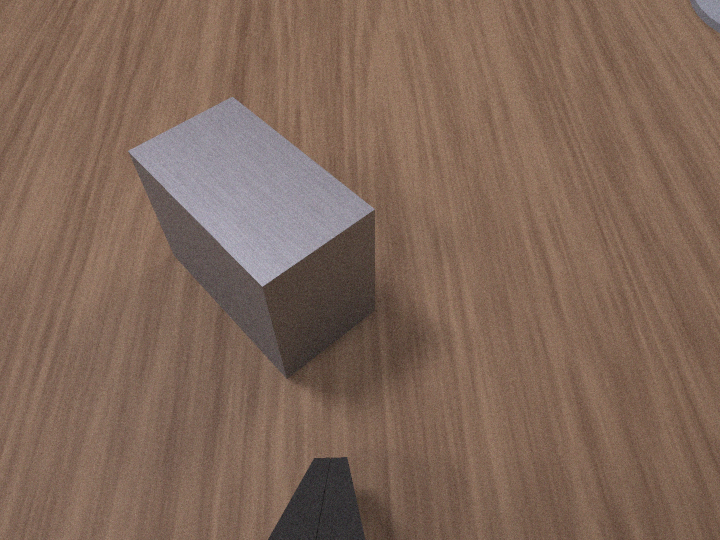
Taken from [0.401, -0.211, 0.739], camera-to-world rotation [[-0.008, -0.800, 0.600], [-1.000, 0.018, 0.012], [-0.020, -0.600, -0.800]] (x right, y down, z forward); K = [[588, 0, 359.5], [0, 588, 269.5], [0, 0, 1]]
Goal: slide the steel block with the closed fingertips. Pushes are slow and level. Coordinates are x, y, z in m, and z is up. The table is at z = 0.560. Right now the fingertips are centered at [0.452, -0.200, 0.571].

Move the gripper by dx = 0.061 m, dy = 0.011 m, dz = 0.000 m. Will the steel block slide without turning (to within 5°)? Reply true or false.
false

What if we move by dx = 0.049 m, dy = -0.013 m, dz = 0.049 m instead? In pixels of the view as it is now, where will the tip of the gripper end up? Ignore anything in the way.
[374, 235]

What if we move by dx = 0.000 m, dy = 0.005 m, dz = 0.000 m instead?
[315, 484]

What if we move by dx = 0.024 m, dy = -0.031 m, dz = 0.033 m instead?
[446, 350]

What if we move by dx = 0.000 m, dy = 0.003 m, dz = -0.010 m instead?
[323, 494]

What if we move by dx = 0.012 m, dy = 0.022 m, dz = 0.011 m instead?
[250, 427]
